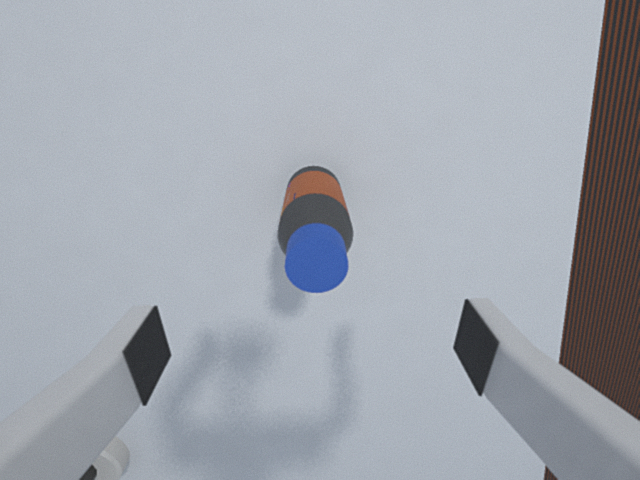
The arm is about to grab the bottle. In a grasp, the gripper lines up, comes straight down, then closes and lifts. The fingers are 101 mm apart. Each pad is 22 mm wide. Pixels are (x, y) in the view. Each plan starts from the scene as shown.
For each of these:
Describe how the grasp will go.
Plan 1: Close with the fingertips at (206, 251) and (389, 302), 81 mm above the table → It slips out as the fingers close.
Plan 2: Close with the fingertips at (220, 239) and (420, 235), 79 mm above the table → It's held firmly, and lifts cleanly.
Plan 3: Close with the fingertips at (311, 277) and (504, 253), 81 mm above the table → A finger hits the bottle on the way in.
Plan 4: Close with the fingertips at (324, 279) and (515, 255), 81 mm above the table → A finger hits the bottle on the way in.
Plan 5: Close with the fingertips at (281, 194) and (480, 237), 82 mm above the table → A finger catches its edge, and pushes it aside.
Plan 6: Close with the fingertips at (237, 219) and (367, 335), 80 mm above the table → It slips out as the fingers close.
